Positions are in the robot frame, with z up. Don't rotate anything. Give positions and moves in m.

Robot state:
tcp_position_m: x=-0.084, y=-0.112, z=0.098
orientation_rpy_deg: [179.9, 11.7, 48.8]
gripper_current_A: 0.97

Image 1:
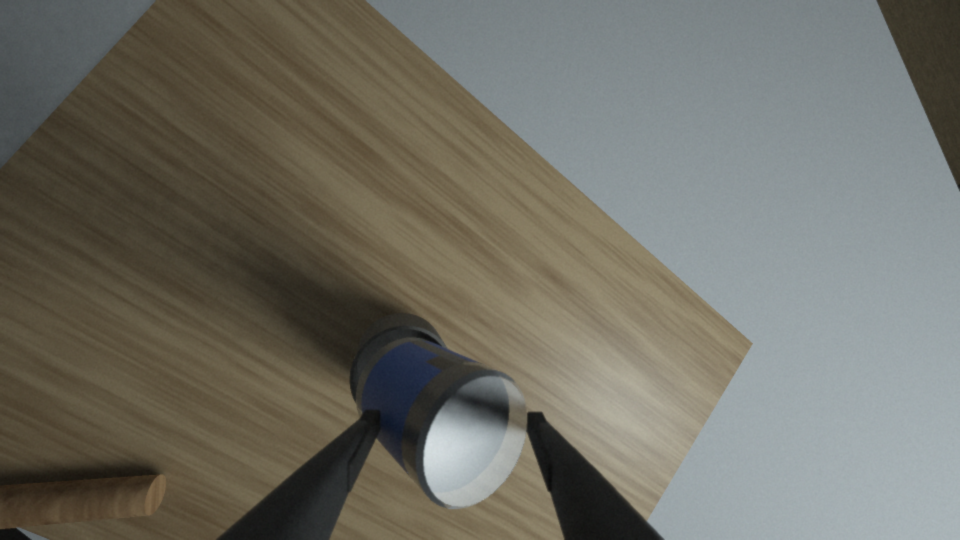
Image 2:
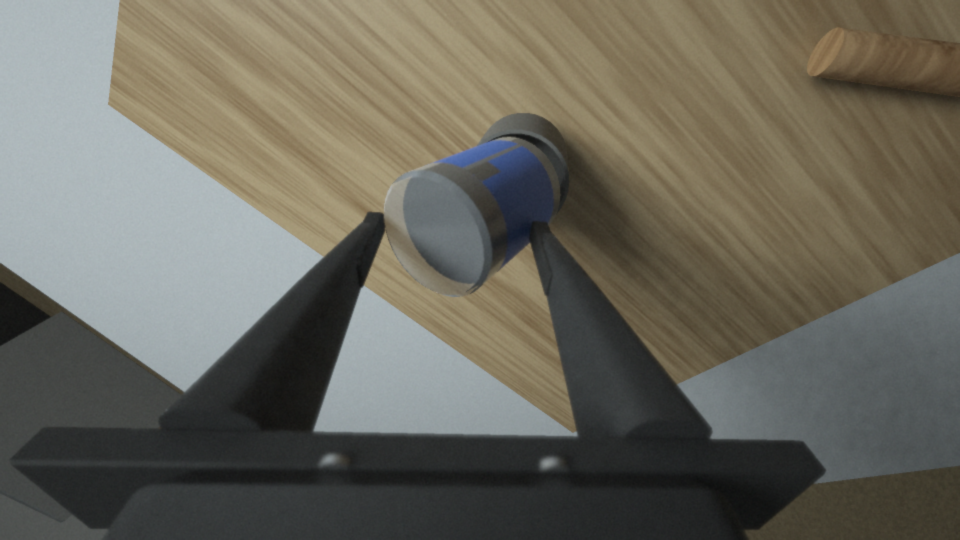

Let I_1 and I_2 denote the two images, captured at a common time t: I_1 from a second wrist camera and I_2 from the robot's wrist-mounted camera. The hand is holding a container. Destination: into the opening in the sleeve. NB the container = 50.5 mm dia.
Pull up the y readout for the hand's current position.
-0.112 m
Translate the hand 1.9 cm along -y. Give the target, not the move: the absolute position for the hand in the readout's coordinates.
x=-0.084, y=-0.131, z=0.098
